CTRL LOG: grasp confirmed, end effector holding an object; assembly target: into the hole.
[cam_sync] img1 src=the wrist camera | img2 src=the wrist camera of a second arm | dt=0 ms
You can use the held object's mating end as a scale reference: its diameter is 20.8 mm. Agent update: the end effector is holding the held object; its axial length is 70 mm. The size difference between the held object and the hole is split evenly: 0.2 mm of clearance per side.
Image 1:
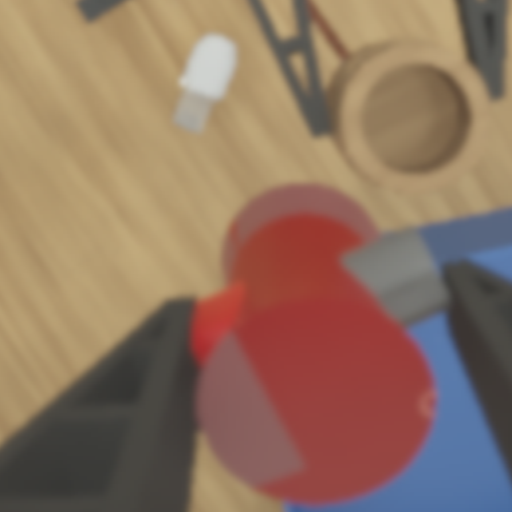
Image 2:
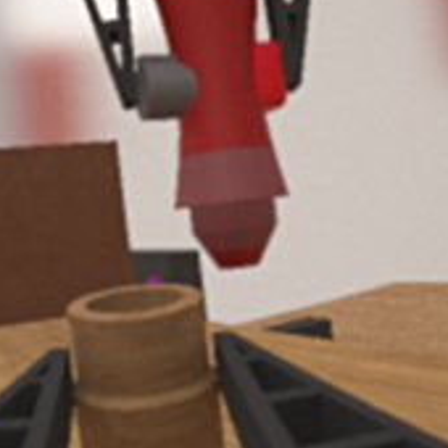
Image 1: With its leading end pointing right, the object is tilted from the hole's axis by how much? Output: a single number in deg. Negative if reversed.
-1
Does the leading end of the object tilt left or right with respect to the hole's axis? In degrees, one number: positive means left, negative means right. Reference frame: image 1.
1
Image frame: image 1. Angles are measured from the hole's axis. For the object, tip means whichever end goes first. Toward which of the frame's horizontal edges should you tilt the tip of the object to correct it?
Toward the bottom edge
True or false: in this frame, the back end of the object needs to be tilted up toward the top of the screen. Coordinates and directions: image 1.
True
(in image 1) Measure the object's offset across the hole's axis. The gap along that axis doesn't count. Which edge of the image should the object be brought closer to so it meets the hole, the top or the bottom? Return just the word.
top
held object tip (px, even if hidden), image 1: [300, 234]
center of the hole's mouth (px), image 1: [416, 119]
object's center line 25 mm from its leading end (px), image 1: [304, 279]
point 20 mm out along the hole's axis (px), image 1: [433, 125]
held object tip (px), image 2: [239, 267]
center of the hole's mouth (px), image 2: [134, 300]
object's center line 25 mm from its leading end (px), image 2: [227, 163]
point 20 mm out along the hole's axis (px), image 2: [123, 206]
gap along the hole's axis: 0.8 mm
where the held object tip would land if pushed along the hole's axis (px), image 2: [239, 270]
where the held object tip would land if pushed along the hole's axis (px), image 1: [300, 233]
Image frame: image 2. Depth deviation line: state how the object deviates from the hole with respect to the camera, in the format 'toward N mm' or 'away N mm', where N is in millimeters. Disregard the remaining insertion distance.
away 18.8 mm
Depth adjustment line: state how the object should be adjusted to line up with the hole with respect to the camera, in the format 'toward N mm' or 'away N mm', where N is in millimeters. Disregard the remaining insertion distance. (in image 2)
toward 18.8 mm
